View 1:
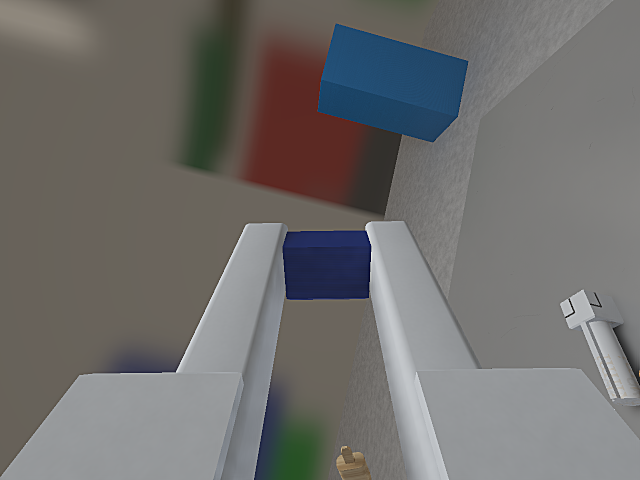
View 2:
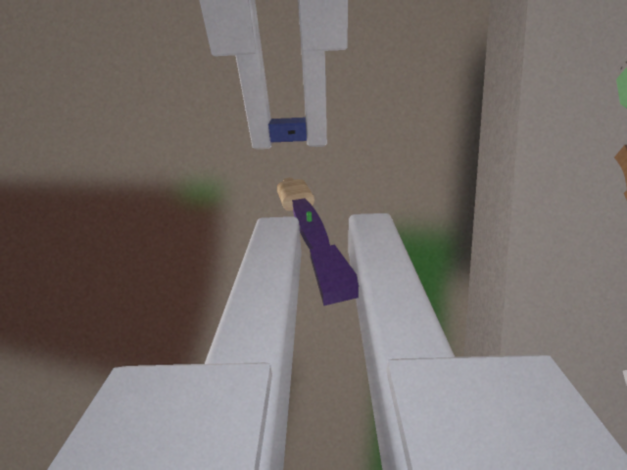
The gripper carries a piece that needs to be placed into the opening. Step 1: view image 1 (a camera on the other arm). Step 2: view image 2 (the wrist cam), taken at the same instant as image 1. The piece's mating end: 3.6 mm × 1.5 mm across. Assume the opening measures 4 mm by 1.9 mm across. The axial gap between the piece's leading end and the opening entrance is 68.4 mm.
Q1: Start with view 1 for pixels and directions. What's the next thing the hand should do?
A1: Swing the piece's rear end 15° left, pivoting on its tip. Shift the piece 3.0 mm left and 0.9 mm toward the camera. Then slide it straight in.
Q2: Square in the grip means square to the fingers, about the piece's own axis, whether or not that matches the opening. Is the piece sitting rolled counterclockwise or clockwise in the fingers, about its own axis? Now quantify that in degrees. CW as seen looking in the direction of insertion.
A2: Unclear from this view: probably between 4° clockwise and 29° counterclockwise. I'd look again from closer, or from another side.
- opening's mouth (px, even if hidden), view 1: (335, 291)
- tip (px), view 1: (344, 447)
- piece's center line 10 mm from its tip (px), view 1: (351, 463)
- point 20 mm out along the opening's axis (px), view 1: (336, 347)
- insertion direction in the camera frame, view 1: [-0.02, -0.91, -0.41]
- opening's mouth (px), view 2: (291, 132)
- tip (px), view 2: (287, 178)
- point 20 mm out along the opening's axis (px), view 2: (288, 142)
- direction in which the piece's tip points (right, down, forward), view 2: [-0.26, -0.53, 0.81]
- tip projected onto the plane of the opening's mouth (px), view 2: (296, 133)
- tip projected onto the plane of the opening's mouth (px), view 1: (346, 290)
